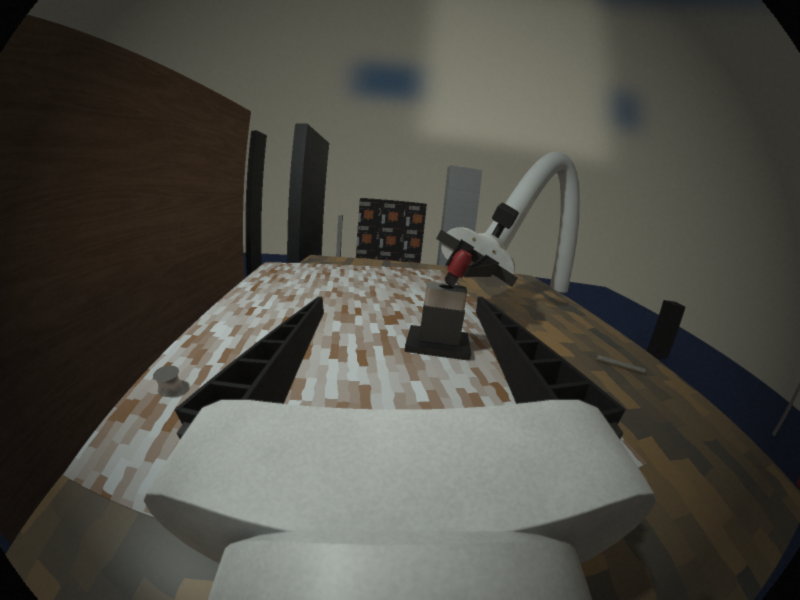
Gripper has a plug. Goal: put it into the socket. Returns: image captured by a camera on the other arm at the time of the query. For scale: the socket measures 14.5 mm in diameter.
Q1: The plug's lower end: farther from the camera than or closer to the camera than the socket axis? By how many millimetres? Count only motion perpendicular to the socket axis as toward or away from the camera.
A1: Can't tell exactly from this view: probably between 1.0 mm closer and 17.0 mm farther. A closer look or another angle would help.
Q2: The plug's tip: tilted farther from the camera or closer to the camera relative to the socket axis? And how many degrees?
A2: Farther, 4°
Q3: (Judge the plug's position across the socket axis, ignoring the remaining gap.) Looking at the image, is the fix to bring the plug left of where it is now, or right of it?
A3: The fix is to bring it left.
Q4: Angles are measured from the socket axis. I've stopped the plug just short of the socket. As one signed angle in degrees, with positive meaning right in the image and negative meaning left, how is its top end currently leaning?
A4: 21°
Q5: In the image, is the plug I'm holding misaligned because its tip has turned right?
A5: No
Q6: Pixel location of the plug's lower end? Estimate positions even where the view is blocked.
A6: [448, 283]
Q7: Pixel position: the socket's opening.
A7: [446, 286]
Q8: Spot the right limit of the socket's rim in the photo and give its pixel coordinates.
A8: [452, 287]
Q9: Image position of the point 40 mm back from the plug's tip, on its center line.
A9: [466, 252]
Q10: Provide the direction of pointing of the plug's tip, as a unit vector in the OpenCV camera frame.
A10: [-0.42, 0.80, 0.42]
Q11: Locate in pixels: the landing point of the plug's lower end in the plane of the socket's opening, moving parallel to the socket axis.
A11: [448, 286]
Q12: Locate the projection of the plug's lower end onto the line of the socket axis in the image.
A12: [447, 283]
